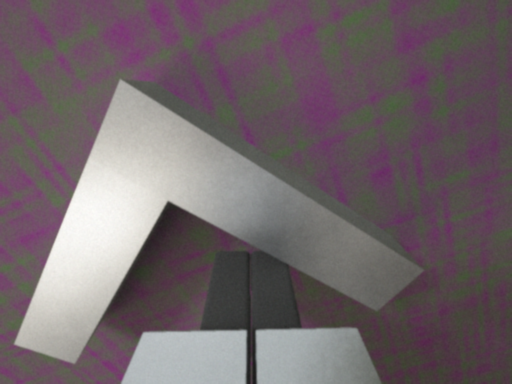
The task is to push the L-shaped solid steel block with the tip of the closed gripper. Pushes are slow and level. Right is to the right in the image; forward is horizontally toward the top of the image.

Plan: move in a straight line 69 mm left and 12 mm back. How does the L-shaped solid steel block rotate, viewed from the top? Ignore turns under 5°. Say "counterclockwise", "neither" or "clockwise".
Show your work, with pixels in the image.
The push goes from (250, 269) to (76, 297).
In the image, it goes mostly left.
The center of mass is at (191, 231).
The push's line passes below the center of mass.
Pushing left, below the center of mass, turns it clockwise.
Answer: clockwise

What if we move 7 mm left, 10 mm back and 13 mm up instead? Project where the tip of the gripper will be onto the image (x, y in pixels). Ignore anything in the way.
(231, 320)
